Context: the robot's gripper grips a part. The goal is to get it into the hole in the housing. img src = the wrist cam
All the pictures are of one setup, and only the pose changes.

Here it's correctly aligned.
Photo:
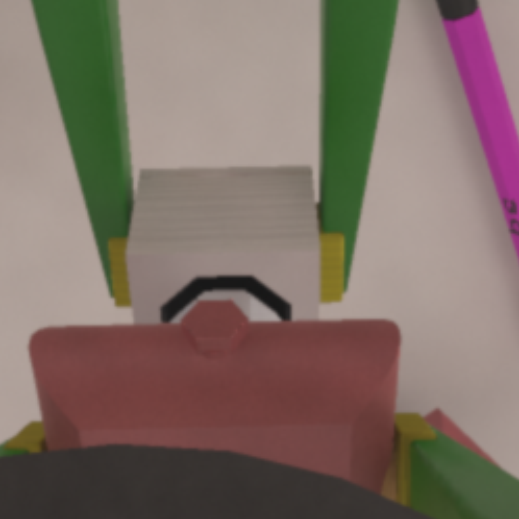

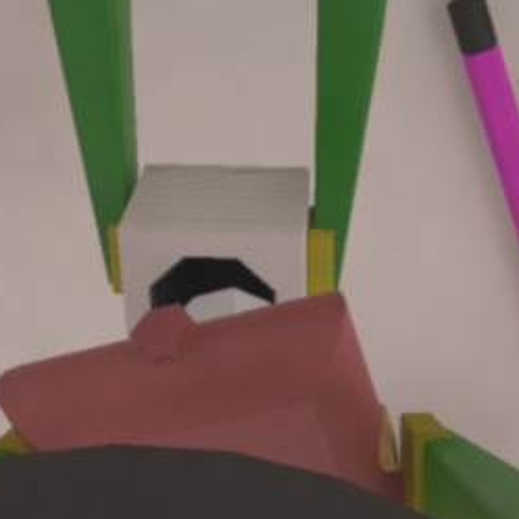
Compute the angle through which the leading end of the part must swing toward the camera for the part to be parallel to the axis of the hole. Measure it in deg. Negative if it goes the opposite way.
-4.8
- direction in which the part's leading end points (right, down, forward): [-0.02, -0.55, 0.83]

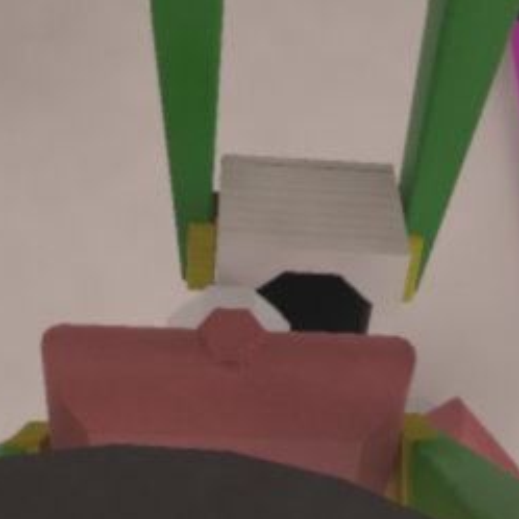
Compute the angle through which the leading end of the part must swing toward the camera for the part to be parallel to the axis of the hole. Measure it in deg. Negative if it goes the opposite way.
0.0
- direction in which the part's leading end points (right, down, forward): [-0.01, -0.60, 0.80]

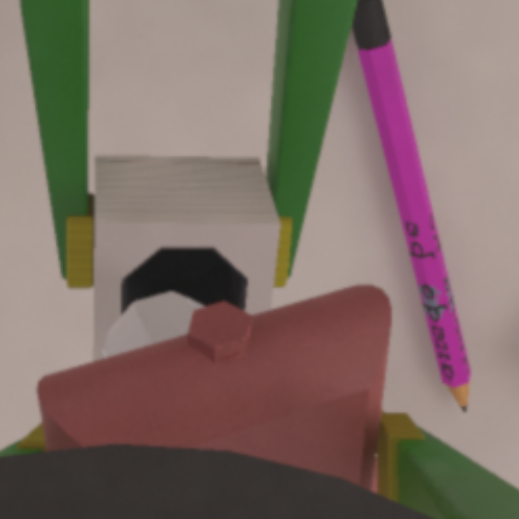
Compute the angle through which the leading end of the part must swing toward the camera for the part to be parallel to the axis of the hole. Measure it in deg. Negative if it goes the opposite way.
-7.8
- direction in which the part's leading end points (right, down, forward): [-0.41, -0.54, 0.74]

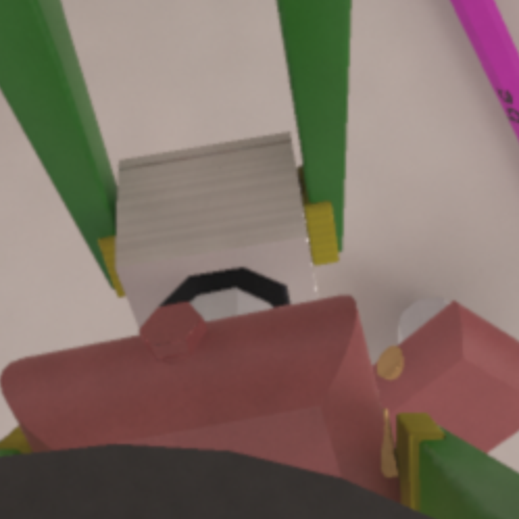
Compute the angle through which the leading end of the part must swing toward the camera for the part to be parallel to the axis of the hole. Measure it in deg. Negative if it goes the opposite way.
+10.8
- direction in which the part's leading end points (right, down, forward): [-0.02, -0.55, 0.83]

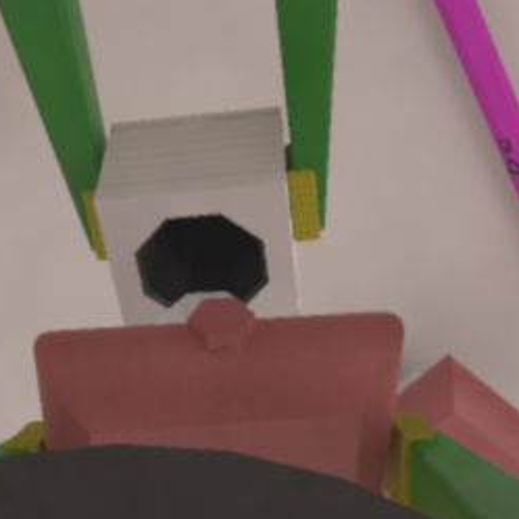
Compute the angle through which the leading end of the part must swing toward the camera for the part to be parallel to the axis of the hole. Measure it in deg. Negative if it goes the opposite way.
+1.2
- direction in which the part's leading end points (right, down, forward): [-0.12, -0.54, 0.83]

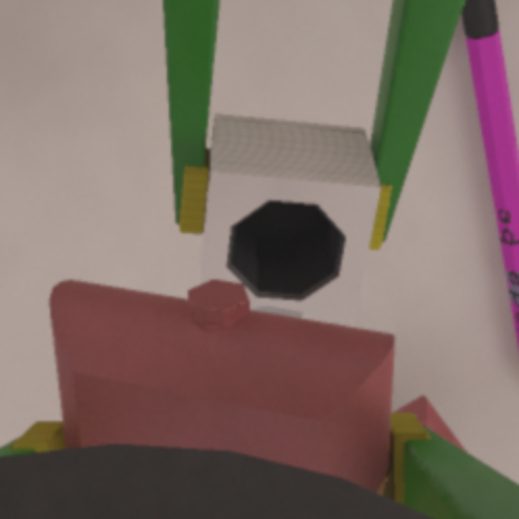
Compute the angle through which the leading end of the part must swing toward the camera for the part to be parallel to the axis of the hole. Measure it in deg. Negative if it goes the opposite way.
+5.1
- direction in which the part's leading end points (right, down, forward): [0.31, -0.40, 0.86]

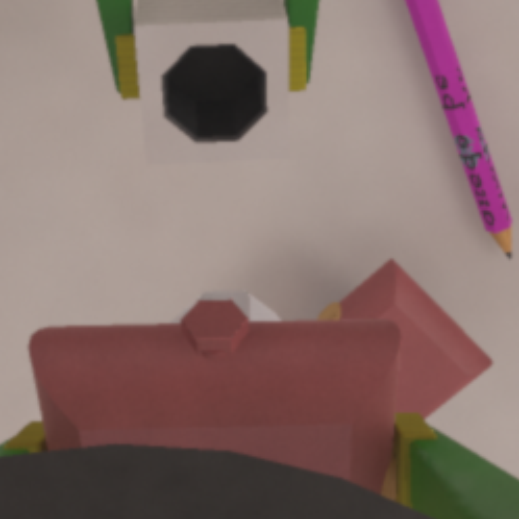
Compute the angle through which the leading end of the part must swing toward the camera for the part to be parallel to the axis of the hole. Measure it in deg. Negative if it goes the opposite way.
-6.1
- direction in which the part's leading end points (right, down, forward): [-0.02, -0.55, 0.83]
